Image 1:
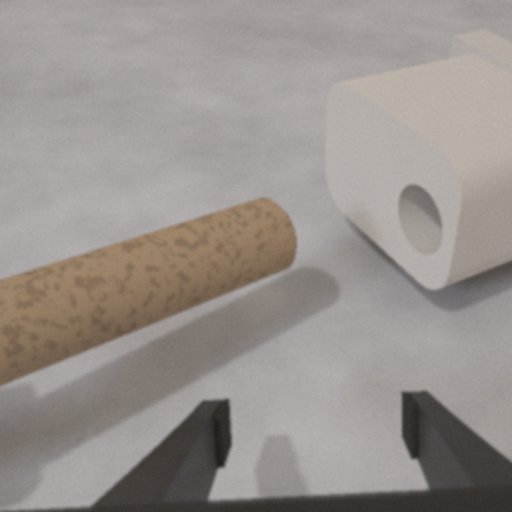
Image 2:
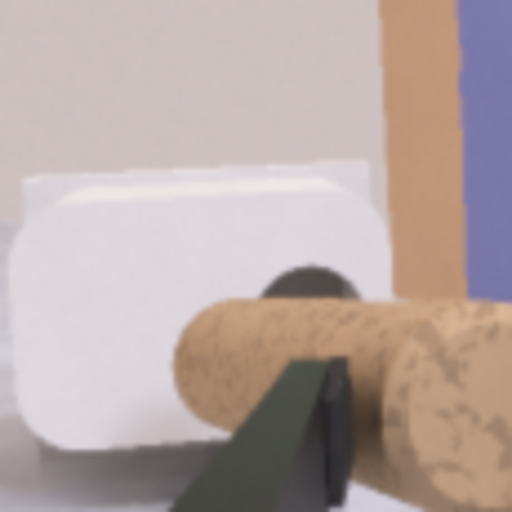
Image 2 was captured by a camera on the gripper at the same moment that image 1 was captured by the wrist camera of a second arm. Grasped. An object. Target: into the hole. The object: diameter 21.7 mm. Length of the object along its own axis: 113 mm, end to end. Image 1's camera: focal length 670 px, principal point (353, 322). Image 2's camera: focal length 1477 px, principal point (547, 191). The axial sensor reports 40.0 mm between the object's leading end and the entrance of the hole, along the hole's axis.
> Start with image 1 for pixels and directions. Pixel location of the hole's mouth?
(419, 220)

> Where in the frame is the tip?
(277, 232)

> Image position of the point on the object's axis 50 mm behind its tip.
(116, 290)

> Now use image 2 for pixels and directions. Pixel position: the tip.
(236, 363)

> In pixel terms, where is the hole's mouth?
(310, 322)

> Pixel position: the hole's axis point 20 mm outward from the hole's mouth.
(318, 337)

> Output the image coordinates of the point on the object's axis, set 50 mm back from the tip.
(318, 379)

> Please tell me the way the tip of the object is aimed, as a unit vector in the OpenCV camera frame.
[-0.41, 0.06, 0.91]

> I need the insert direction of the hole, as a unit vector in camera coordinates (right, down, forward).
[-0.23, -0.05, 0.97]

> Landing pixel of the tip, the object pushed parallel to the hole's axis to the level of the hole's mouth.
(231, 329)

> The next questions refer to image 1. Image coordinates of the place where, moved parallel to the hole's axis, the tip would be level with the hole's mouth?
(390, 197)

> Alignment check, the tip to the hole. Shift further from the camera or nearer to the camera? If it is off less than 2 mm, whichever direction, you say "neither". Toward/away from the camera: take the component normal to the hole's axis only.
Nearer

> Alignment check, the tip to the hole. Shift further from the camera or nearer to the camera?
Nearer

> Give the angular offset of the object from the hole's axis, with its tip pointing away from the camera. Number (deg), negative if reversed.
13

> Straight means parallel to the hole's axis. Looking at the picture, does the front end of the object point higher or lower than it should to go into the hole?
higher

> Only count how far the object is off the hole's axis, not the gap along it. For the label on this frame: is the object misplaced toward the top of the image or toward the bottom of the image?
Top

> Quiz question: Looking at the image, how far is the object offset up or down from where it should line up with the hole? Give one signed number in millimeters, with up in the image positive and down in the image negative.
+9.3 mm

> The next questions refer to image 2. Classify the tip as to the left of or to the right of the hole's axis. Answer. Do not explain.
Left

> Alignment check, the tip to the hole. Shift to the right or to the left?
Right
